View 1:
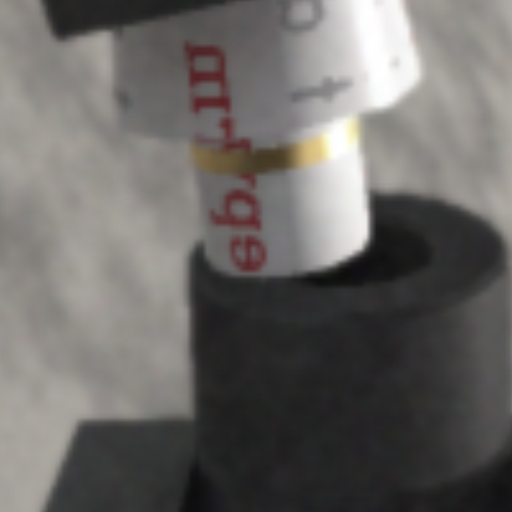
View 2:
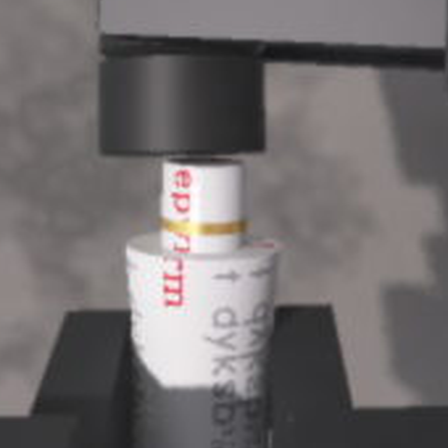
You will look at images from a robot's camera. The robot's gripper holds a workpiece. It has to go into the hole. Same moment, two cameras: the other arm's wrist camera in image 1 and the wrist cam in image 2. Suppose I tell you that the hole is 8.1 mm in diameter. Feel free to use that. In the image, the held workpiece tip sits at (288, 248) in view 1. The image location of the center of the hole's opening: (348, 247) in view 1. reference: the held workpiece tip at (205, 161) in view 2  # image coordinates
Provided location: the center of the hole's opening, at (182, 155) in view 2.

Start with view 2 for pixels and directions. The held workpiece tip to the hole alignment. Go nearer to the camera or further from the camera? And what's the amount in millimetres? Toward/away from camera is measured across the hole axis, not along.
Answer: Nearer, 2 mm
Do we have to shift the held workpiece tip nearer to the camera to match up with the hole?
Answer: Yes
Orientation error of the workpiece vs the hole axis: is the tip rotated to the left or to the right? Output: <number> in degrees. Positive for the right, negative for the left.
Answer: 2
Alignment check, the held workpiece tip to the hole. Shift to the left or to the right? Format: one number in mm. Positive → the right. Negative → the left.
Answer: -2
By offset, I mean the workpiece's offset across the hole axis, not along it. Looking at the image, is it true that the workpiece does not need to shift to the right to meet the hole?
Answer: Yes
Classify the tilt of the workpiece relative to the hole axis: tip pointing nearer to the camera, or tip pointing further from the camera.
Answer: Nearer
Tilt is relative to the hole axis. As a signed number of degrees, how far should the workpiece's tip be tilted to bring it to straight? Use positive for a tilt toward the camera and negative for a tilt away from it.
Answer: -7°
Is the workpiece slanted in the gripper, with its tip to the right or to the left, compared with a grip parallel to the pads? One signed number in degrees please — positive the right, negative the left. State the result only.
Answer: 3
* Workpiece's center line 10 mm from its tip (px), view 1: (259, 38)
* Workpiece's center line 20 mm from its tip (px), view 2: (201, 386)
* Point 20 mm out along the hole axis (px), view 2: (185, 391)
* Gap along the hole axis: 1 mm
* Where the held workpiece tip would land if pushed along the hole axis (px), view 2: (205, 155)
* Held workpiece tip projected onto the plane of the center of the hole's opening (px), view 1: (289, 260)
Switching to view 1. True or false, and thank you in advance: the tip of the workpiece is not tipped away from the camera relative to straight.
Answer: True
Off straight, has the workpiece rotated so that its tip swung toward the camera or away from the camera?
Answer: Toward the camera
